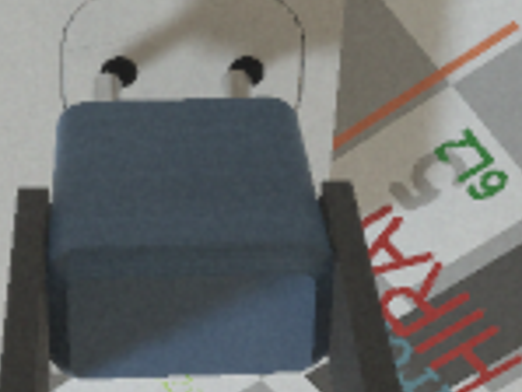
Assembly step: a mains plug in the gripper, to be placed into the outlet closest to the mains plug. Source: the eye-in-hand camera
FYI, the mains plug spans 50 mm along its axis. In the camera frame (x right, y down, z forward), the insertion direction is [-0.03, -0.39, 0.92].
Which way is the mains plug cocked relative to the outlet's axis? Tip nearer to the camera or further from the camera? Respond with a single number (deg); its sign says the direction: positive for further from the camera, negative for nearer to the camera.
-0.5

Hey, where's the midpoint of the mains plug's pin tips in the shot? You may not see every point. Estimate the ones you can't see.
[171, 81]

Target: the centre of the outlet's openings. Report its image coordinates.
[182, 72]

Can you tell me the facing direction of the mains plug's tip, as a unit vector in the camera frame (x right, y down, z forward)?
[-0.04, -0.40, 0.91]

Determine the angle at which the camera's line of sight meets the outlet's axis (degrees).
31.2

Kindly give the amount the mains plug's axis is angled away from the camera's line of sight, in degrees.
32.1

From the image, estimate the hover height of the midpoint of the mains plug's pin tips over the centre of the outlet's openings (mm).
2

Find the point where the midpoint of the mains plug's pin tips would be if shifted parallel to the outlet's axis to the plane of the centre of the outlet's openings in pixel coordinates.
[170, 74]
